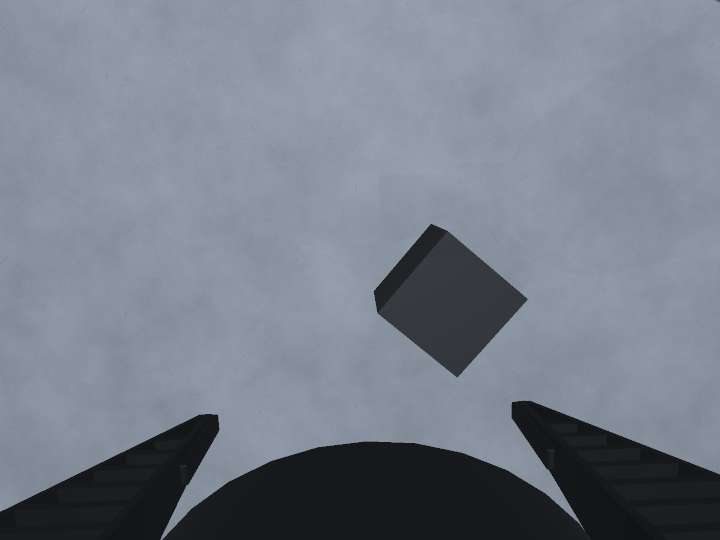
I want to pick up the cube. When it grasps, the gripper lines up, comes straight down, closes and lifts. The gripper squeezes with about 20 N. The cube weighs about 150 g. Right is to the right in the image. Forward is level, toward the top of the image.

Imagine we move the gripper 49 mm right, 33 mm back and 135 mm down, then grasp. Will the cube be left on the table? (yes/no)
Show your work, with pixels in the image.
Open fingertips: [375, 362] and [518, 356]
Their height above the table: 37 mm
Way in: clear.
The fingers overlap it by 18 mm from their tips.
They meet a corner or a slope.
That's too steep for friction to hold.
Answer: yes
